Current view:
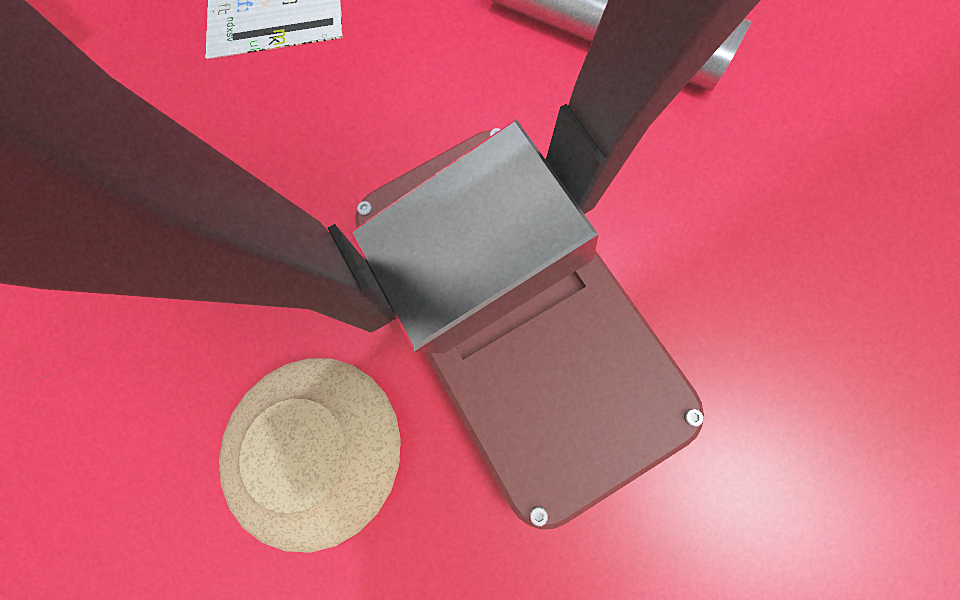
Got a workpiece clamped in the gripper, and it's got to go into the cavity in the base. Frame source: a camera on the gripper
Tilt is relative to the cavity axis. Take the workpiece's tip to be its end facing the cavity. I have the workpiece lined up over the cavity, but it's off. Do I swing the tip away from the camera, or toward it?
Toward the camera.

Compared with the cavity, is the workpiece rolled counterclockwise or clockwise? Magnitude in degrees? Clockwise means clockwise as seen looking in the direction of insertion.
0°

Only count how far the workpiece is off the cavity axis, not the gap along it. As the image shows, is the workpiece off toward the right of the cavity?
No

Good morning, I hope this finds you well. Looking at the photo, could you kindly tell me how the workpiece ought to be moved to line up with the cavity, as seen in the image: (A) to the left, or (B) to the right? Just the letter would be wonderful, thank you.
B

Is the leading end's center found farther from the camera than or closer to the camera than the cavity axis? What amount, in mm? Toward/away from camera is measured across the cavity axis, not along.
closer, 1.5 mm

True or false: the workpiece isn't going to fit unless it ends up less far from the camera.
False

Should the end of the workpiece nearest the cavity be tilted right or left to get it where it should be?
left

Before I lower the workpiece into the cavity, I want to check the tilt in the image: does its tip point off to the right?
Yes
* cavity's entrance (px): (499, 280)
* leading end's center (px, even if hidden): (486, 258)
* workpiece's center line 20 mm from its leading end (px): (466, 233)
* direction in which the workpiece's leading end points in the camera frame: [0.21, 0.15, 0.97]
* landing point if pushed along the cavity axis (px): (490, 286)
